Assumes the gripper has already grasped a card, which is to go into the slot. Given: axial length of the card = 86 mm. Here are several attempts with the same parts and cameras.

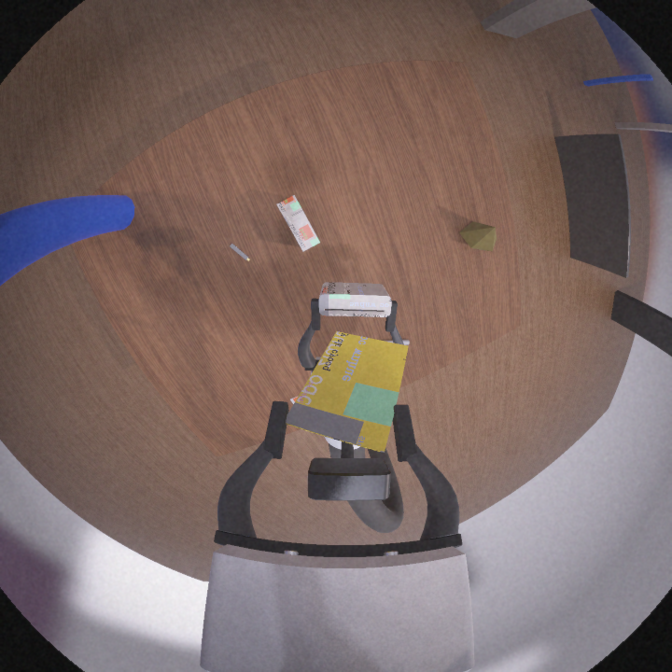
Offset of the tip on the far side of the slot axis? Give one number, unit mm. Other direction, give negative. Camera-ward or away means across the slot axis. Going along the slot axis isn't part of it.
4.4
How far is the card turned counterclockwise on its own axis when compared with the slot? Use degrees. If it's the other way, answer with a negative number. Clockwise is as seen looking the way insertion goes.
-1
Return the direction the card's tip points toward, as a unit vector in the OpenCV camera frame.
[0.33, -0.57, 0.76]
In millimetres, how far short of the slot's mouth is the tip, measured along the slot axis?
Unclear from this far: probably 34 to 58 mm. A closer look would help.

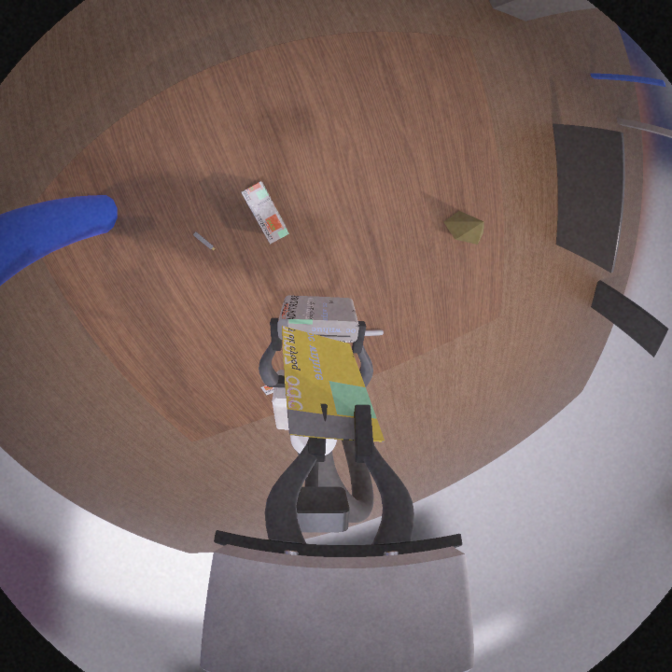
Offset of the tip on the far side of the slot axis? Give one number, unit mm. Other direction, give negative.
-13.3
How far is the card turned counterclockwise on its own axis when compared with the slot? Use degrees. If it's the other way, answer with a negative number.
-21
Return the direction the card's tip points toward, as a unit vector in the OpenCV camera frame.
[-0.19, -0.60, 0.78]
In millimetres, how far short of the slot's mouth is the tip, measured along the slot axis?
20.0 mm
